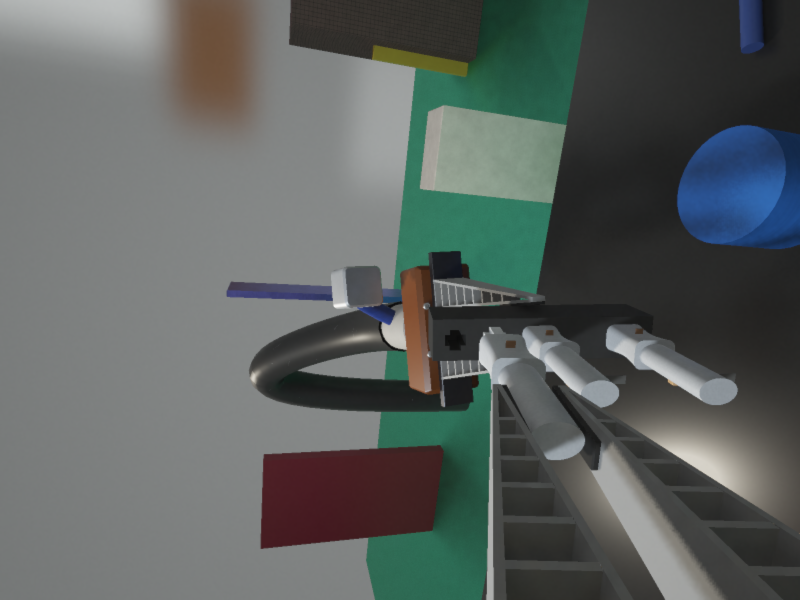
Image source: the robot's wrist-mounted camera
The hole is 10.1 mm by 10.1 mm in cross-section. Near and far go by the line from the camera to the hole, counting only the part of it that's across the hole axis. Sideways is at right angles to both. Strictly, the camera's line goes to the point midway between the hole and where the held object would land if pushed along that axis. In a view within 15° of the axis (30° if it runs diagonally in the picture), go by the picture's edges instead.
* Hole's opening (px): (455, 340)
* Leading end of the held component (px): (494, 337)
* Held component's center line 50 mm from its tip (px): (522, 384)
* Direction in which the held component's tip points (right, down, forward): [0.01, -0.22, 0.98]
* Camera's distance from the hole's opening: 22.3 cm
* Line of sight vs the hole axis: 17.9°
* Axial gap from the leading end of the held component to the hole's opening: 0.0296 m
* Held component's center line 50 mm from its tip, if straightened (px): (527, 382)
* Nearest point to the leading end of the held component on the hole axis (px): (464, 360)
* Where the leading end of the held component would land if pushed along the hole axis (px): (481, 319)
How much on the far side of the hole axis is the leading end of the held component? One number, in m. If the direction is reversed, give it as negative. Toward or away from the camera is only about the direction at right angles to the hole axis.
-0.0025
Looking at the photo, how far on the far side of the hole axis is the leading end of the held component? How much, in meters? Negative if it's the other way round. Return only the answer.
-0.0025
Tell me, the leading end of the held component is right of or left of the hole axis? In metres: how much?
Right, 0.0153 m
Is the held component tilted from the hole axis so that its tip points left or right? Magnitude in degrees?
Right, 2.0°
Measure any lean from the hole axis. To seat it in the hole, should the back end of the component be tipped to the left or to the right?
right
